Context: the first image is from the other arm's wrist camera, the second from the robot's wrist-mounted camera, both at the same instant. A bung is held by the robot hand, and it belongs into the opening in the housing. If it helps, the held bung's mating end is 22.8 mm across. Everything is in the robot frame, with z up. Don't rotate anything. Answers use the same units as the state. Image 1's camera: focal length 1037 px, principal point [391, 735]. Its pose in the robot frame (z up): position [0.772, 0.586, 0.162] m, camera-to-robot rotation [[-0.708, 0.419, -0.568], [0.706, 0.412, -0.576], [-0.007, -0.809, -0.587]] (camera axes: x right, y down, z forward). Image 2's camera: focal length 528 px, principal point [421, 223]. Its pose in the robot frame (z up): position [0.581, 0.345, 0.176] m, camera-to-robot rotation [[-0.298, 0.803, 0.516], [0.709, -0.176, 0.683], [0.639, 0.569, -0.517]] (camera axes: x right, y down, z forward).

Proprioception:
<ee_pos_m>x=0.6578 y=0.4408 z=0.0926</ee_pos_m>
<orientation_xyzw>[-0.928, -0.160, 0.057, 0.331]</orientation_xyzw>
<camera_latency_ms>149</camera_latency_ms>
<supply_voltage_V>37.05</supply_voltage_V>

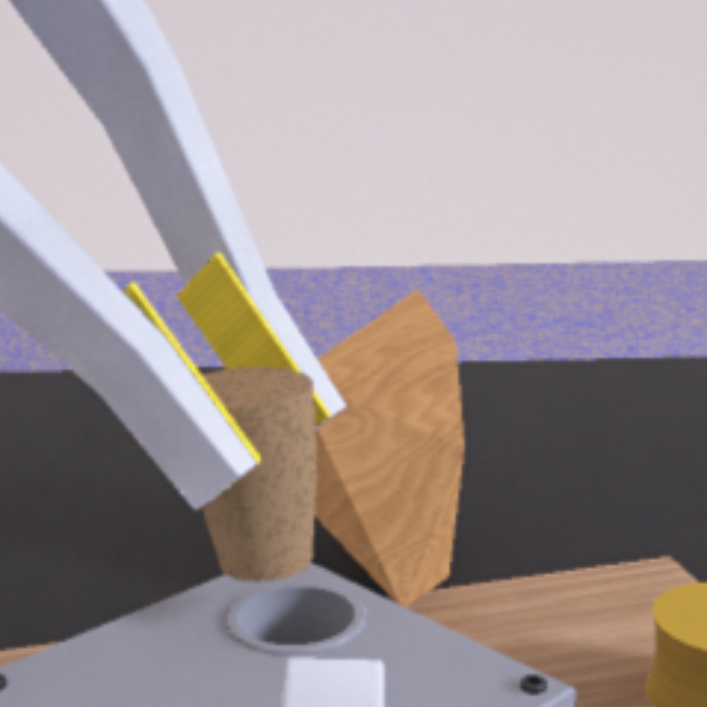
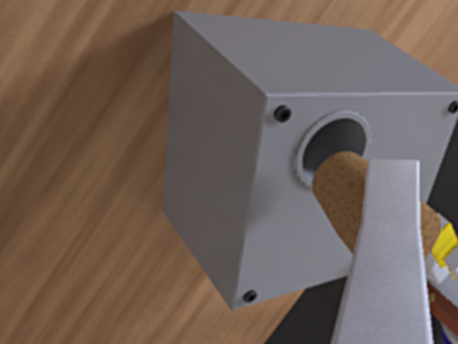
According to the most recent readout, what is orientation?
[-0.928, -0.160, 0.057, 0.331]
